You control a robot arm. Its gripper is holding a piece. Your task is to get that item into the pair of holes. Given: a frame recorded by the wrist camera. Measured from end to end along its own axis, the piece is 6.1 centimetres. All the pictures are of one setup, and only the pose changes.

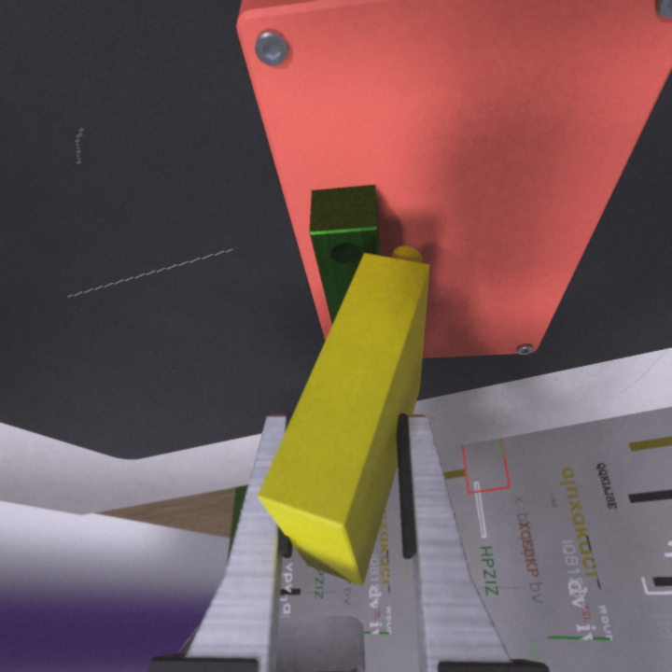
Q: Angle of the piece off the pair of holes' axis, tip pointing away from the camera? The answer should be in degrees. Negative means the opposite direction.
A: 5
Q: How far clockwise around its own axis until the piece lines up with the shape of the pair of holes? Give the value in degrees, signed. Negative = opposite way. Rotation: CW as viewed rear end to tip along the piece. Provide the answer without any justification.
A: 0
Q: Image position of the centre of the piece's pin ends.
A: (406, 301)
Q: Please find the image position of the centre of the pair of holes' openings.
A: (353, 294)
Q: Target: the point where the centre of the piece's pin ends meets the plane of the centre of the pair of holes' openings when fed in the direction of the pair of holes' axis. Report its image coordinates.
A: (406, 293)

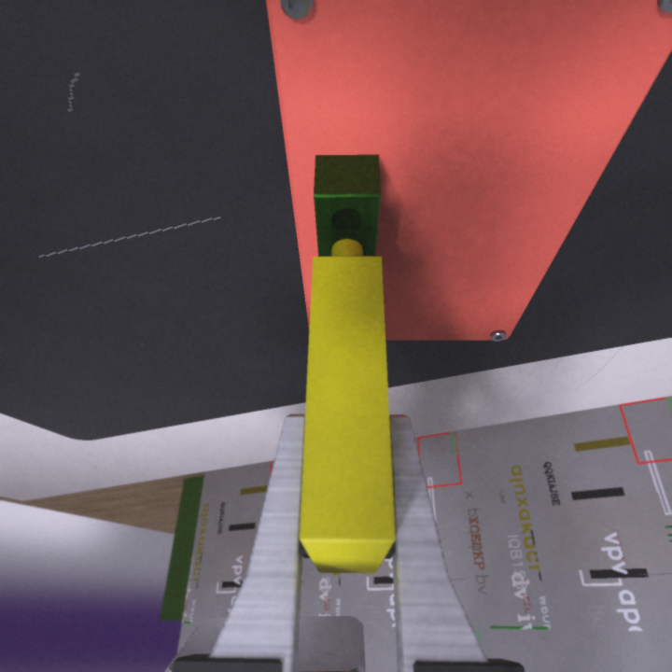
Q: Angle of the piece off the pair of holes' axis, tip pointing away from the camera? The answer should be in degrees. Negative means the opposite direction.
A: 0
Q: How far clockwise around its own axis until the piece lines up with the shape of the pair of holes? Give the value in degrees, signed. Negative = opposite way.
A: 0
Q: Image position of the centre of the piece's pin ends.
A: (347, 290)
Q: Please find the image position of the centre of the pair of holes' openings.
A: (347, 264)
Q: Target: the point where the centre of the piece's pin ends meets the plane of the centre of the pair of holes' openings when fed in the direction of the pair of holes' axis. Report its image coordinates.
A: (347, 264)

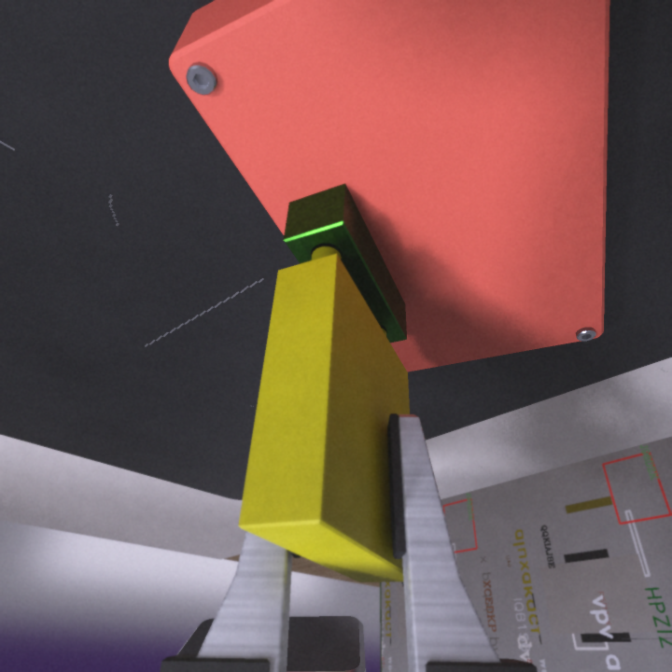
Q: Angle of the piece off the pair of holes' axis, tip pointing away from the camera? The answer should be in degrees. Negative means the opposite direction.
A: 0
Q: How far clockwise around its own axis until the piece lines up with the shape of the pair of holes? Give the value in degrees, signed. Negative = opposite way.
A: 0
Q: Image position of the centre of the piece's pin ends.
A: (352, 297)
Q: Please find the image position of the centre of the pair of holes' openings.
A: (352, 296)
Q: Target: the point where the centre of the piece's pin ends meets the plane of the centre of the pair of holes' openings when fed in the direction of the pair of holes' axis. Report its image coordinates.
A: (352, 296)

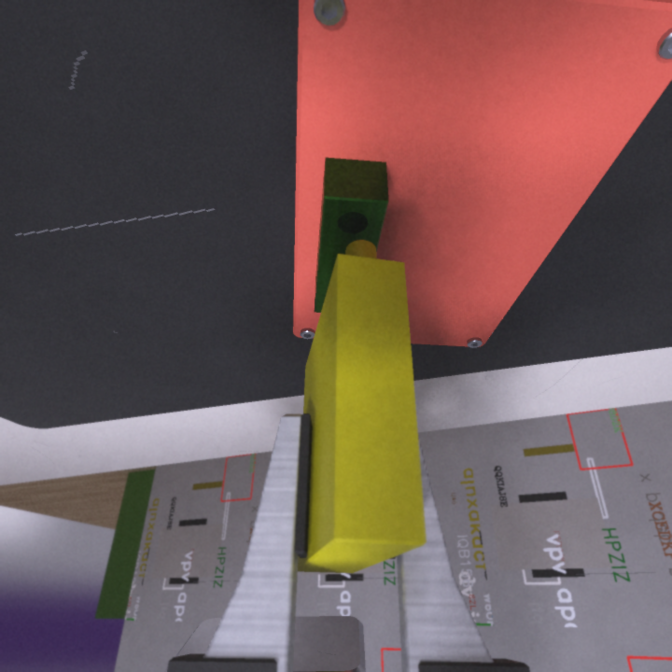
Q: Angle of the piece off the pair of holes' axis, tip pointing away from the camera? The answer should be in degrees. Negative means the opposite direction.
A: 0
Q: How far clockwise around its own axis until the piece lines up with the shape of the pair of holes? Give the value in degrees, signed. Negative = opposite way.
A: -6
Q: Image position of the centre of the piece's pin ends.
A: (346, 290)
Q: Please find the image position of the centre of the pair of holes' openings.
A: (345, 266)
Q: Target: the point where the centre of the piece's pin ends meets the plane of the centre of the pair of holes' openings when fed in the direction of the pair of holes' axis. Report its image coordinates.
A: (346, 259)

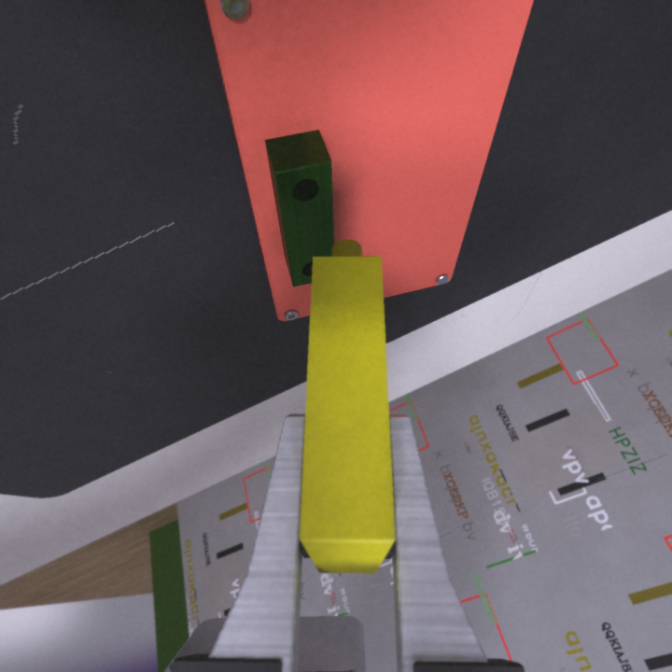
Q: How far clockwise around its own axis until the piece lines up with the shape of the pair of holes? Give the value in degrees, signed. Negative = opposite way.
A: 0
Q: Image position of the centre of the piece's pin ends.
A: (347, 290)
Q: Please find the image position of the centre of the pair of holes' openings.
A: (310, 233)
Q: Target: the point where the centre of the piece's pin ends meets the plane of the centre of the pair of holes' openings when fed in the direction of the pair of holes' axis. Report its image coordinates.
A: (320, 214)
